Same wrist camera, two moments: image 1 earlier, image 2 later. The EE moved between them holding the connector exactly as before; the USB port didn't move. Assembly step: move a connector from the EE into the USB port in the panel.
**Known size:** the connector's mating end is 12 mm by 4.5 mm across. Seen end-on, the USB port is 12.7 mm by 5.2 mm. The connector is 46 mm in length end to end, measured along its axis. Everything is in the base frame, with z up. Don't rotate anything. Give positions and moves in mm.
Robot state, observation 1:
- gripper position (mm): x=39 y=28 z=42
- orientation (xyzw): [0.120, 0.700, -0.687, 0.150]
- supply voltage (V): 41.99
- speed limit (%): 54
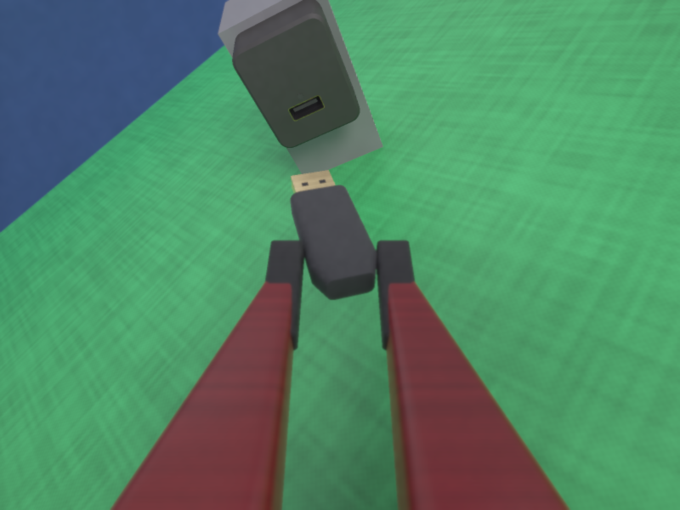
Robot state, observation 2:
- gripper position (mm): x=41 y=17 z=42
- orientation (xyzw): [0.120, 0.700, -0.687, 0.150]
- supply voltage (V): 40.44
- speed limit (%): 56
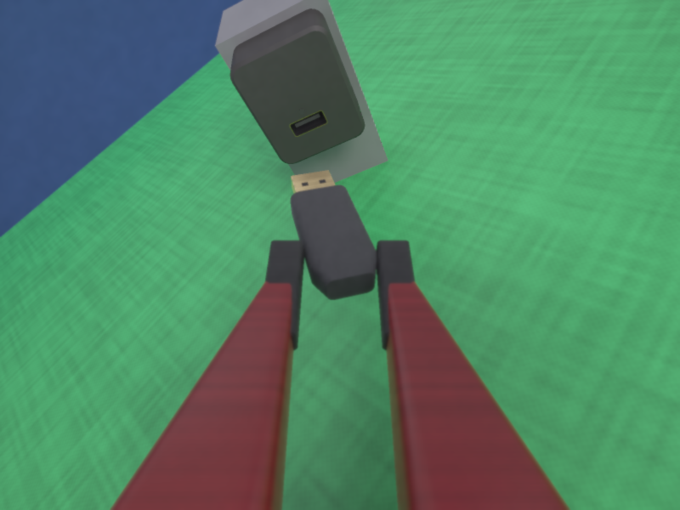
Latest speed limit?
56%
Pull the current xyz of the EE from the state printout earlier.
x=41 y=17 z=42
